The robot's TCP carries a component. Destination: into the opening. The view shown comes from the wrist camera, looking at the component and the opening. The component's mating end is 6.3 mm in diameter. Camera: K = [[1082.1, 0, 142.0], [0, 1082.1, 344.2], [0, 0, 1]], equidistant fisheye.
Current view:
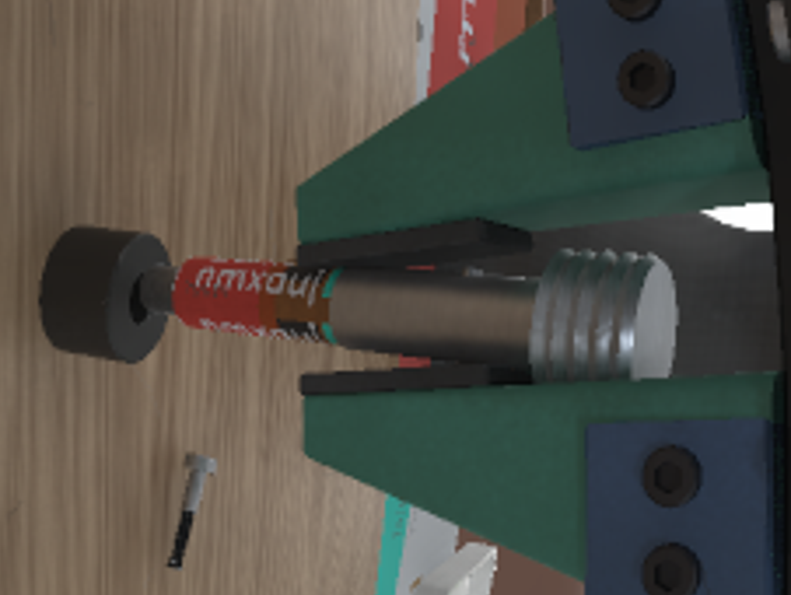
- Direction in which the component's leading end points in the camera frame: [-0.72, -0.10, 0.69]

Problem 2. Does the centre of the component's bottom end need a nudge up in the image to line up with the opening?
No
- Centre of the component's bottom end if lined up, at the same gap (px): (159, 301)
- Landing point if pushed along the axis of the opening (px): (138, 286)

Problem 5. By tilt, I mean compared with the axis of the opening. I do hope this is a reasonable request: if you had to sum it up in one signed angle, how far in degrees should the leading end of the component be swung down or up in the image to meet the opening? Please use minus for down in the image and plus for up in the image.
+2°

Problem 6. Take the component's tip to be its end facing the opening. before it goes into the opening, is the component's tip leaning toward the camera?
no

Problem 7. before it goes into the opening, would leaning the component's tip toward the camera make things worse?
no
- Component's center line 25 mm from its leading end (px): (312, 303)
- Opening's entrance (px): (143, 299)
